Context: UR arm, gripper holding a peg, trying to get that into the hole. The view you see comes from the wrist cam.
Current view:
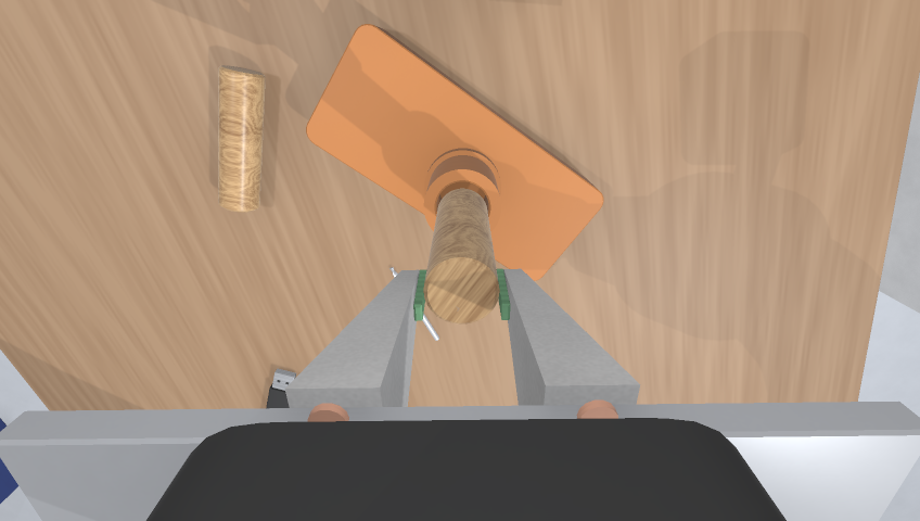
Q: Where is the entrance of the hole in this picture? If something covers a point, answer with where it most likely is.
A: (462, 208)
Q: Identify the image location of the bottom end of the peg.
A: (462, 212)
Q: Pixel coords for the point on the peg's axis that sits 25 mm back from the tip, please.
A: (462, 236)
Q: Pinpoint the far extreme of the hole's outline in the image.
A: (462, 232)
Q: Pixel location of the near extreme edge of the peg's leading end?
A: (462, 190)
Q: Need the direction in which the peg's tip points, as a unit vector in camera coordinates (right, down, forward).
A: [0.00, -0.42, 0.91]
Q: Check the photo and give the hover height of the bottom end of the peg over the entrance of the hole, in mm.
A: 6.0
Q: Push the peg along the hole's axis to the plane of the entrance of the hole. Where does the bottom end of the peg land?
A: (462, 207)
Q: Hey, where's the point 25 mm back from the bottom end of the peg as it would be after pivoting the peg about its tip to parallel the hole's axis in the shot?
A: (462, 236)
